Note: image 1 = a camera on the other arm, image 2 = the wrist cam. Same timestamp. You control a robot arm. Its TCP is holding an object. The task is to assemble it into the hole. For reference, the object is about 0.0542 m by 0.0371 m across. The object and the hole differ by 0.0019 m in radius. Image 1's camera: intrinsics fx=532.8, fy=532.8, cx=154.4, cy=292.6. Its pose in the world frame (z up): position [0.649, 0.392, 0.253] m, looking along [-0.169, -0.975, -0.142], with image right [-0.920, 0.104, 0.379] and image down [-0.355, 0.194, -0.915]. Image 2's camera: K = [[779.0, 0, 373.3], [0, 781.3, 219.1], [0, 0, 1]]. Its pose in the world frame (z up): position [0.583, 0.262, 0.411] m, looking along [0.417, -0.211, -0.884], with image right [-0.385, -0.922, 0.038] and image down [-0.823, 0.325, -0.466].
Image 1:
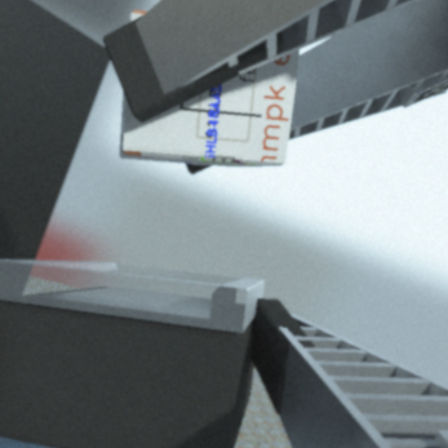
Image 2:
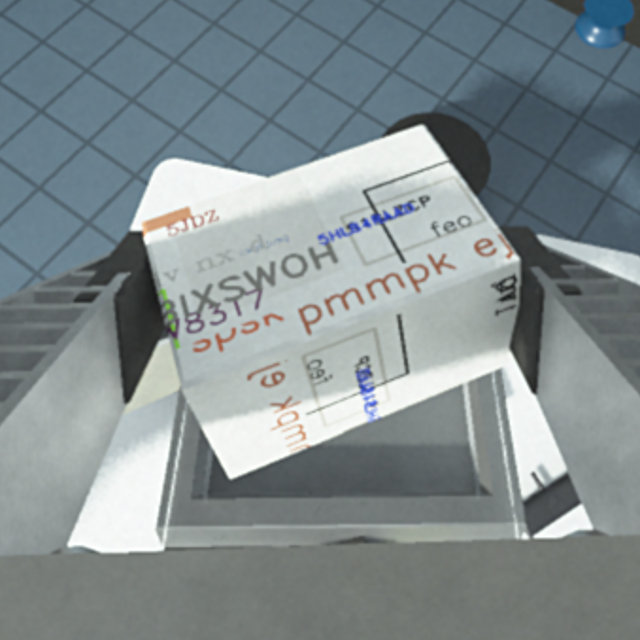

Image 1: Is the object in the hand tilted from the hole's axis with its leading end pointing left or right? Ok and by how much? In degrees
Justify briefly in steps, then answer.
Leading end at (188, 161)
10 mm back along its center line: (191, 123)
If it were straight, that would be at (192, 124)
The difference has a component of 0.9 px left
At about 3.68 px/mm, that's 0.9 / 3.68 = 0.2 mm
Its tail end leans asin(0.2 / 10) = 1° that way, so its leading end points right
Answer: right, 1°
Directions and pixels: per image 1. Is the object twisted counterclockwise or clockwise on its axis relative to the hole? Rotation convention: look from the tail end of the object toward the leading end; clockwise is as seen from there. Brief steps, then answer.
Across its leading end, its midline runs from (123, 156) to (251, 167)
Matched to the hole, that would run from (126, 157) to (253, 166)
So it's rolled about 20° counterclockwise
Answer: counterclockwise
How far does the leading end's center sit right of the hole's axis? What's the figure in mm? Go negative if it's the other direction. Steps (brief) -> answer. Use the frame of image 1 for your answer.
Leading end at (188, 161), hole at (155, 271)
Gap along the axis ≈ 30.9 mm
Pushed straight in, it lands at (176, 273)
Its miss has a component of 20.2 px right
Scale that way ≈ 3.57 px/mm
Offset = 20.2 / 3.57 = 5.7 mm
Answer: 5.7
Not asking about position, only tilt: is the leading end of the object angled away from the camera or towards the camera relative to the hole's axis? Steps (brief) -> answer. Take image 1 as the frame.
Leading end at (188, 161)
10 mm back along its center line: (191, 123)
If it were straight, that would be at (192, 124)
The difference has a component of 1.3 px towards the camera
At about 0.9 px/mm, that's 1.3 / 0.9 = 1.4 mm
Its tail end leans asin(1.4 / 10) = 8° that way, so its leading end points away from the camera
Answer: away
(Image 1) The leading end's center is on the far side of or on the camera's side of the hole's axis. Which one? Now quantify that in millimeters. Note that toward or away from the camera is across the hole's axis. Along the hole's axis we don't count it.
camera's side, 1.2 mm
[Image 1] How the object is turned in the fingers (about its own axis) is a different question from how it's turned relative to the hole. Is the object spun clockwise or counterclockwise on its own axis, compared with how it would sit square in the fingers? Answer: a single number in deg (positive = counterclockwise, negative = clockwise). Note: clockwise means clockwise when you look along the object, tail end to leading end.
19
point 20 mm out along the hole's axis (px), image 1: (163, 200)
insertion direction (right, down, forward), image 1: [-0.10, 0.99, 0.08]
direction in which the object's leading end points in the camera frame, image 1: [-0.08, 0.97, 0.22]
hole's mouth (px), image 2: (343, 401)
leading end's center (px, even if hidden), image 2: (343, 340)
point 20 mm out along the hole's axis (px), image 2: (343, 348)
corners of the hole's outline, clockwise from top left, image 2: (223, 327), (461, 327), (482, 486), (201, 489)
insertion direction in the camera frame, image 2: [-0.03, 0.70, 0.71]
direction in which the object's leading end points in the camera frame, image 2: [0.12, 0.69, 0.72]
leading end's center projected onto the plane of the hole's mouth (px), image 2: (343, 424)
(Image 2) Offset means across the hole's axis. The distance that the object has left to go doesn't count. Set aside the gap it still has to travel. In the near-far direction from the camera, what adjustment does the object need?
Move it farther from the camera.
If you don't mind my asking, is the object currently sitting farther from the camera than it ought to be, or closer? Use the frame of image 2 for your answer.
closer
